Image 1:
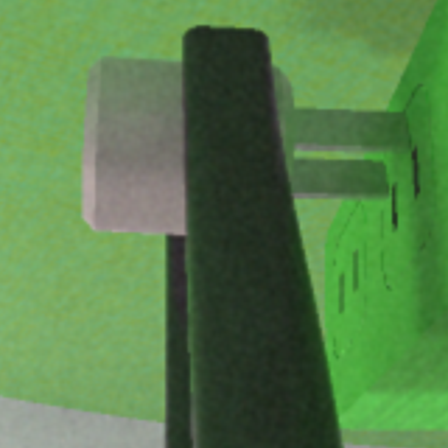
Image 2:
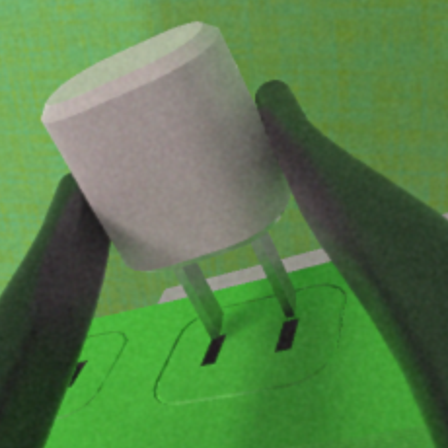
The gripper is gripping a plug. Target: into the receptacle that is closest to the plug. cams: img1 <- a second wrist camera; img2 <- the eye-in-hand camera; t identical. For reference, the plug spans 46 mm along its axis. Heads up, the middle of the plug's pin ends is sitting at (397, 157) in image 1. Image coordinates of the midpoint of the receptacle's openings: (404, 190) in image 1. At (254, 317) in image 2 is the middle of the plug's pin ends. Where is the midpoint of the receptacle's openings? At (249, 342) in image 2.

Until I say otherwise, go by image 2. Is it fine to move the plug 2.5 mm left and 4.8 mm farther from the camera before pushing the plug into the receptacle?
Not yet. That move goes the wrong way. Tilt the plug's rear end 3° farther from the camera, pivoting on its tip. Twist it 8° clockwise, as seen from its rear end. Shift the plug 2.5 mm left and 4.8 mm closer to the camera. Then guide it straight in.
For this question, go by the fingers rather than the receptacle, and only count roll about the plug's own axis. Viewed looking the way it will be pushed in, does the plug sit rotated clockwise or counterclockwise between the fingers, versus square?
clockwise
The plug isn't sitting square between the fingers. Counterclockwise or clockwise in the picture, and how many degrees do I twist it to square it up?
Counterclockwise, 9°
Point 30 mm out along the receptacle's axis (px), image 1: (198, 177)
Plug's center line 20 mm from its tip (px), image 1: (264, 153)
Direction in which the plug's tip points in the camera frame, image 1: [0.99, 0.06, 0.13]
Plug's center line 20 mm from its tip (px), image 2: (203, 216)
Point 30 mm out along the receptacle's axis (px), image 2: (163, 177)
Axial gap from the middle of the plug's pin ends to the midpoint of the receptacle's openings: 0.8 mm
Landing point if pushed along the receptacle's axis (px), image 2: (256, 321)
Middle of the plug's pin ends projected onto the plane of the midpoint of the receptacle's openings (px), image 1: (402, 157)
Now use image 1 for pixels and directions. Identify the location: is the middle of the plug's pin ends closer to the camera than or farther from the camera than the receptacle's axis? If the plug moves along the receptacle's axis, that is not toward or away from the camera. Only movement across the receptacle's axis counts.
Farther
